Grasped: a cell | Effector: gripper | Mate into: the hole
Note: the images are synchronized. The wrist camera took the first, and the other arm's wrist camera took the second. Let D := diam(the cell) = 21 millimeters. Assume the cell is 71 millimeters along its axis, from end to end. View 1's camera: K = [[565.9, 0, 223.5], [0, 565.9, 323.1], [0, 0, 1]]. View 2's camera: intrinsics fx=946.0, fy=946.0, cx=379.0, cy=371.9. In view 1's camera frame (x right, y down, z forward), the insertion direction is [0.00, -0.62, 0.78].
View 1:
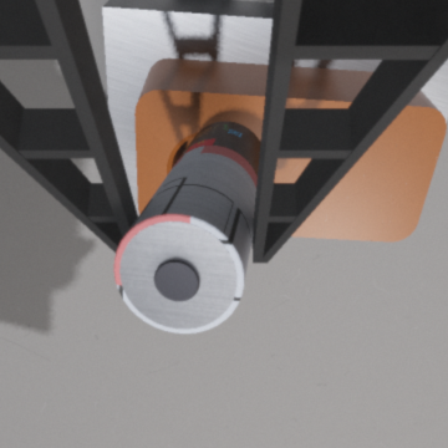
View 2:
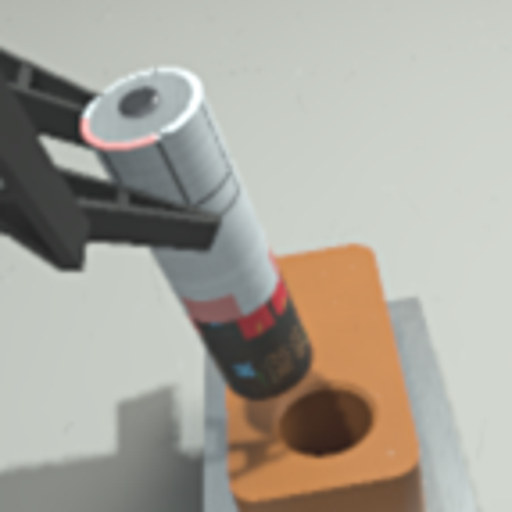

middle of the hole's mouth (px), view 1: (208, 172)
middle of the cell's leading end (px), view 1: (226, 162)
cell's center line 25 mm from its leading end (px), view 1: (214, 191)
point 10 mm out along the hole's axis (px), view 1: (207, 187)
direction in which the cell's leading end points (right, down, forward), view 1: [0.11, -0.51, 0.85]
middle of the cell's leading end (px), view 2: (268, 363)
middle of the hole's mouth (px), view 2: (324, 417)
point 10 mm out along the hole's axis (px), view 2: (318, 386)
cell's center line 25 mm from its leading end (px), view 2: (231, 288)
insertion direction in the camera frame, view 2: [0.11, 0.72, 0.68]
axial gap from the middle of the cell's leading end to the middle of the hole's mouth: 15.2 mm
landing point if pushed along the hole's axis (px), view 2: (280, 411)
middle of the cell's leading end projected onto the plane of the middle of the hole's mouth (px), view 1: (226, 140)
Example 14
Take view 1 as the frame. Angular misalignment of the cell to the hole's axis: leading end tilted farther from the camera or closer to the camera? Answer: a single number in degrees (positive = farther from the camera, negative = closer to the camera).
+7.8
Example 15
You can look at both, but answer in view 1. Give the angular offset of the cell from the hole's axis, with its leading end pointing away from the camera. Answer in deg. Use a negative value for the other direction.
+7.8
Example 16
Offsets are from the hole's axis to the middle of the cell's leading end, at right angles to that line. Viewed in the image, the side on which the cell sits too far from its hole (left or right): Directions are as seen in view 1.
Right
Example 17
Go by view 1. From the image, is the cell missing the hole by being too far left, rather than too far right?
No
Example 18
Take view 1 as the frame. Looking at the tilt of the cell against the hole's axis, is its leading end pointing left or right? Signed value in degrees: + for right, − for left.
+6.7
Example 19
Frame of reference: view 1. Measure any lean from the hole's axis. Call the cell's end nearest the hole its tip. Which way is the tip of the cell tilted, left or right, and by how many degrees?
Right, 6.7 degrees
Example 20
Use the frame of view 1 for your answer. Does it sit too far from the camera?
No.
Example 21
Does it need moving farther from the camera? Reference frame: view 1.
Yes.
